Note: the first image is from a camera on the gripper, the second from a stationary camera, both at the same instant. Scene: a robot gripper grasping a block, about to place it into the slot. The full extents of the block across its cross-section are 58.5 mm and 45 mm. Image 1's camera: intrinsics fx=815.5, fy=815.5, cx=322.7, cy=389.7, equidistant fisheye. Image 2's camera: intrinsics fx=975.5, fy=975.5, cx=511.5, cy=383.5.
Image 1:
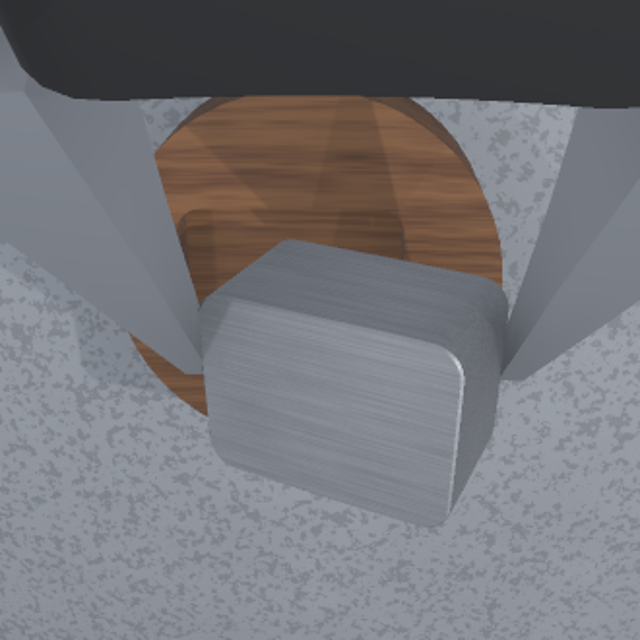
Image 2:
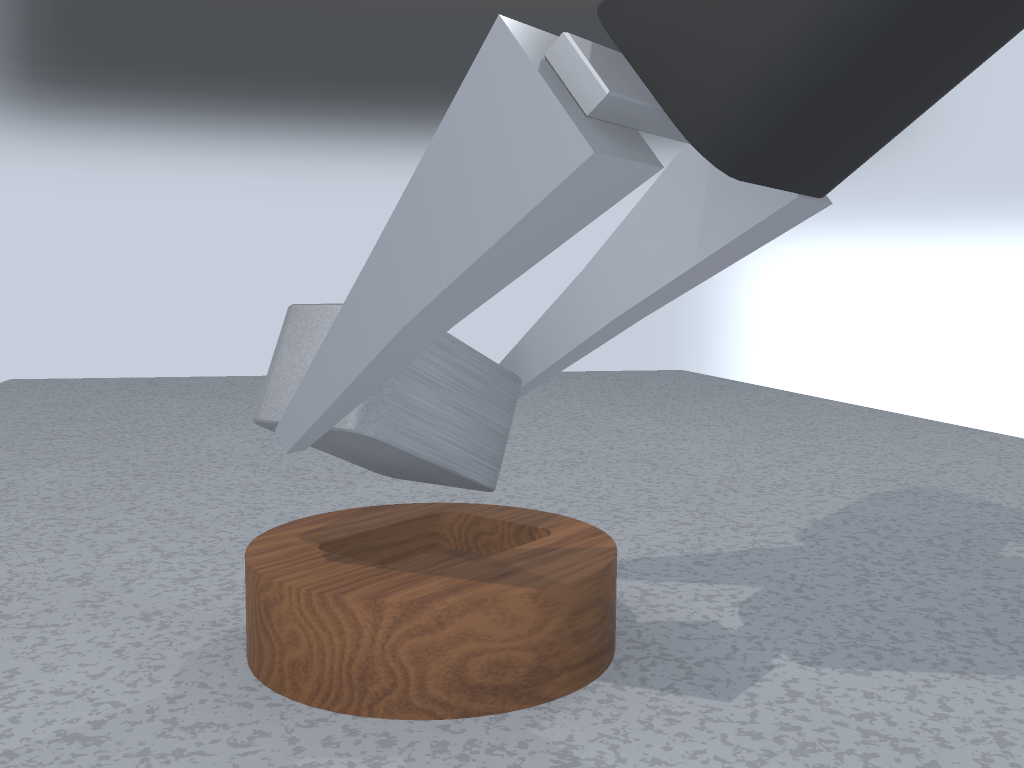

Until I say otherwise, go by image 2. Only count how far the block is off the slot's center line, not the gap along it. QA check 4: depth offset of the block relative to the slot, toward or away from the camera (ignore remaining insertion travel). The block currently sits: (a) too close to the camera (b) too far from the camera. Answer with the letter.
a
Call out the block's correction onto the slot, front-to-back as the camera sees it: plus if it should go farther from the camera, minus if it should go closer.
+17.0 mm
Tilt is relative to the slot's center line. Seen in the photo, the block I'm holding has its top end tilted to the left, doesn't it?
No
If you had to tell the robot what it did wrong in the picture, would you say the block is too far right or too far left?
I'd say it's too far left.
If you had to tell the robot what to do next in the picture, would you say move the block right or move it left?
I'd say move it right.
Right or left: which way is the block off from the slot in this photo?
It's off to the left.
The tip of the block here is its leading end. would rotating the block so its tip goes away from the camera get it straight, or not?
yes
